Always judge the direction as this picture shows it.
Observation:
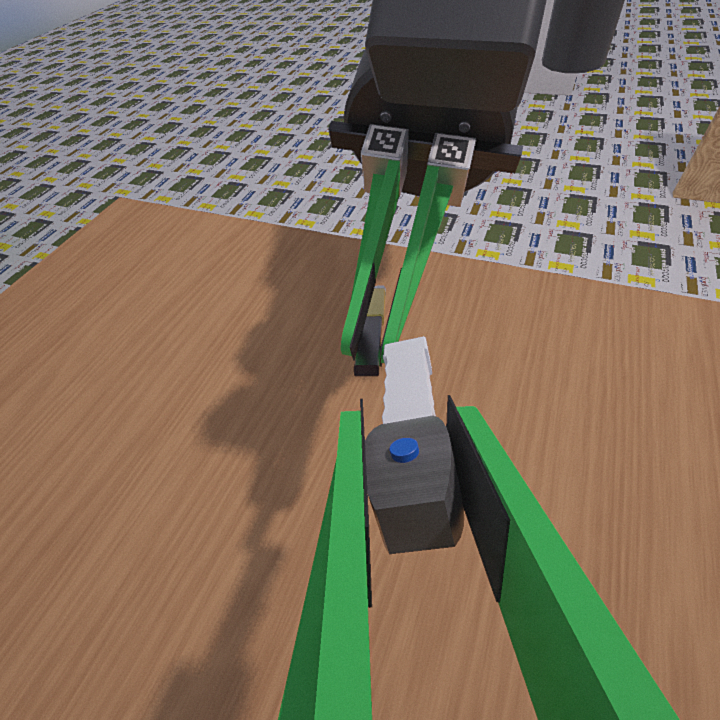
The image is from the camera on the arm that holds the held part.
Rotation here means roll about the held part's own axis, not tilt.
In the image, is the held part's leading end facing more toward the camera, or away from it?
away
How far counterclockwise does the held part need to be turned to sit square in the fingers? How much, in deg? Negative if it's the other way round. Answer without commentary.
-12.6
